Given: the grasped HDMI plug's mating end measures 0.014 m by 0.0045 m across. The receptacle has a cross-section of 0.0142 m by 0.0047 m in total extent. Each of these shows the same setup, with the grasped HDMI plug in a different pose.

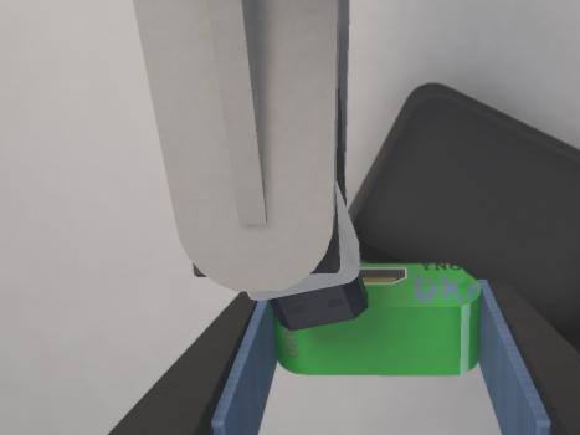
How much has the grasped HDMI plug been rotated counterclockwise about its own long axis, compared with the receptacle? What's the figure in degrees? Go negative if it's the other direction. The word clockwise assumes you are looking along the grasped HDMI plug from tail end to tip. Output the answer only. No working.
0
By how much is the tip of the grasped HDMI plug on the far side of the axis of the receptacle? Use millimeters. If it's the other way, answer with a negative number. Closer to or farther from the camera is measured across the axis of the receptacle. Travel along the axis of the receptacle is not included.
-14
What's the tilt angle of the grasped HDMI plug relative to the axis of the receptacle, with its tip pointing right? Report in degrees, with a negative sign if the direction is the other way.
14
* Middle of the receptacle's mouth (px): [364, 275]

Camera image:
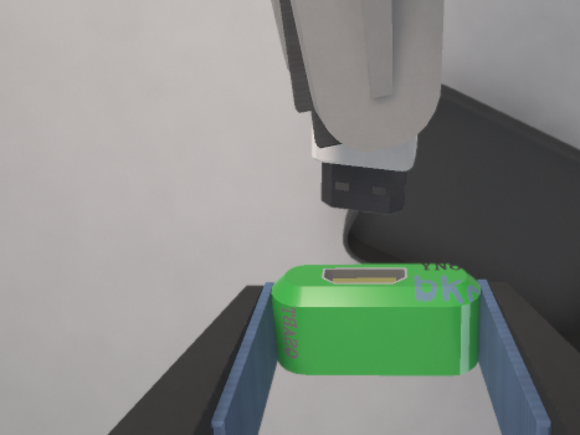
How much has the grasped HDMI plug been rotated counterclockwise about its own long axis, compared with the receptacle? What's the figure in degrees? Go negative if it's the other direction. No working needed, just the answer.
-8
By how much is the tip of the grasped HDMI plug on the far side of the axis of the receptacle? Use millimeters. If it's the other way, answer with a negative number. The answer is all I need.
0
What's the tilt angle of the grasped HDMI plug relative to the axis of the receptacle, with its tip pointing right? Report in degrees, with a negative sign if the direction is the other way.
-4
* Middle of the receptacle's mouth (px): [364, 275]

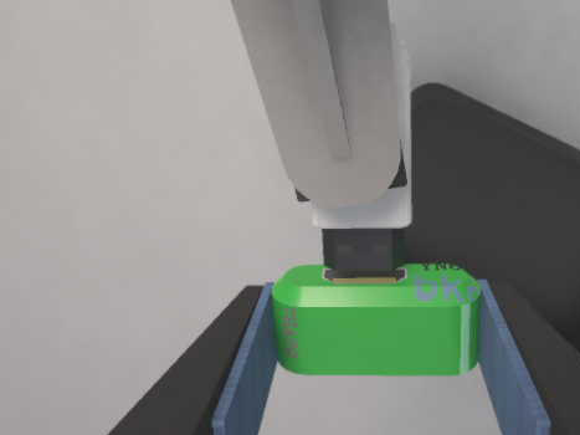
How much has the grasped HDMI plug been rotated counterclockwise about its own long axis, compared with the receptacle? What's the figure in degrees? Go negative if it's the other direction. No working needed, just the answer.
0
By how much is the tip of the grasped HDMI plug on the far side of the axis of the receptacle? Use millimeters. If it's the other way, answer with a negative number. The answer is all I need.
0
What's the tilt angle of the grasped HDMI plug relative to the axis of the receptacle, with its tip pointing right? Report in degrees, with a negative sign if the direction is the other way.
0
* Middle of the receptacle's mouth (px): [364, 275]

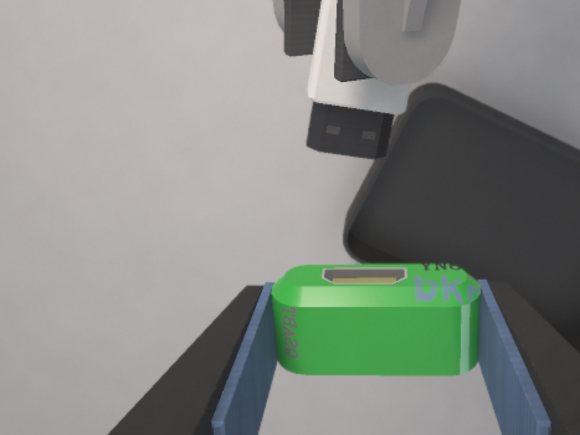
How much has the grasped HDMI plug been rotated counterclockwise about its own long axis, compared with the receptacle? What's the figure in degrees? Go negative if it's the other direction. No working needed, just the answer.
7
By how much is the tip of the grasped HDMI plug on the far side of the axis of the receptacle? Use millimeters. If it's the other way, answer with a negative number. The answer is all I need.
5
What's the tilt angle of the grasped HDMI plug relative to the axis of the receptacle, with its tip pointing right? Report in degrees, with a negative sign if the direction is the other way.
-12
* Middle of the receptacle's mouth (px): [364, 275]

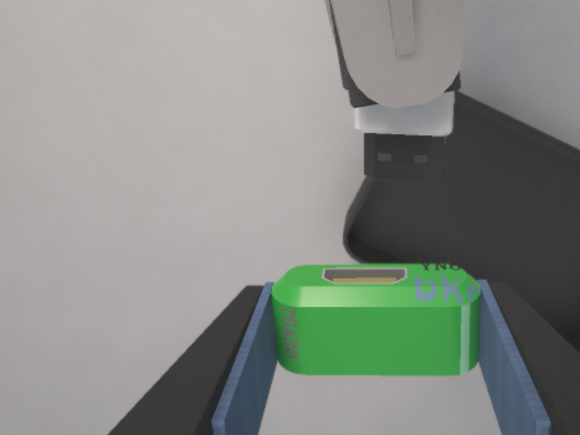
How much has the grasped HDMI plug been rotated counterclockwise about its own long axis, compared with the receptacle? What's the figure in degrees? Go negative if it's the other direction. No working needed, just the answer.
-7
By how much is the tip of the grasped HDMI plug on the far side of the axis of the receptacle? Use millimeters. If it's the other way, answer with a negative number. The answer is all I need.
6
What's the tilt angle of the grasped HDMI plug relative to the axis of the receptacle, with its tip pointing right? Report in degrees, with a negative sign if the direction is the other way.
-2
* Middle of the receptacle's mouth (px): [364, 275]
